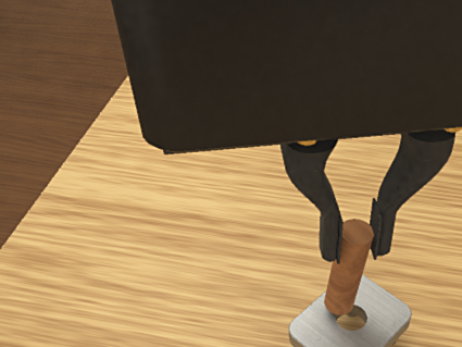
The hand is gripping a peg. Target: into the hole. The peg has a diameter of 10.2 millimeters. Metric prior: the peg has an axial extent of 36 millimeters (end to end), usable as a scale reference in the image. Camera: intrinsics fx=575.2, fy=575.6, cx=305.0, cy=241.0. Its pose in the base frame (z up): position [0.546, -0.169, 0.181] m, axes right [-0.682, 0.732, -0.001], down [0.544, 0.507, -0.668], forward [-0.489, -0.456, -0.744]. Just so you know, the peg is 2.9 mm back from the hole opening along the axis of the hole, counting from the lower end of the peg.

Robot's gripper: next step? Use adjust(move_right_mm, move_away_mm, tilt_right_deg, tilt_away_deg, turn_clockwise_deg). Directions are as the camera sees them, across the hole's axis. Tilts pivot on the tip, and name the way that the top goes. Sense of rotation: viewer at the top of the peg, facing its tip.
adjust(4.7, -3.4, -6, 0, 0)

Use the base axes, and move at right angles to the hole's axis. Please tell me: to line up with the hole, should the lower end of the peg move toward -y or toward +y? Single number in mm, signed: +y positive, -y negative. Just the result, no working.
6

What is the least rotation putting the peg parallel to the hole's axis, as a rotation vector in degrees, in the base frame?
[5, 4, 0]

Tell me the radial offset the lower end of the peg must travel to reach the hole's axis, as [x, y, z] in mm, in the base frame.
[0.0, 5.8, 0.0]

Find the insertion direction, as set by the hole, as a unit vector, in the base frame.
[0.00, 0.00, -1.00]
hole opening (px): [351, 317]
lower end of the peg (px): [338, 302]
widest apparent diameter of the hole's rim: 32 px
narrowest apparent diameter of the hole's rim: 26 px
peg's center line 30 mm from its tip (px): [353, 245]
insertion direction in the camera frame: [0.00, 0.67, 0.74]
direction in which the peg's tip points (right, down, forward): [-0.10, 0.66, 0.75]
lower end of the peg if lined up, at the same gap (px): [351, 312]
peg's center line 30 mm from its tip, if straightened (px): [343, 244]
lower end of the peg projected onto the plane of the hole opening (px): [338, 307]
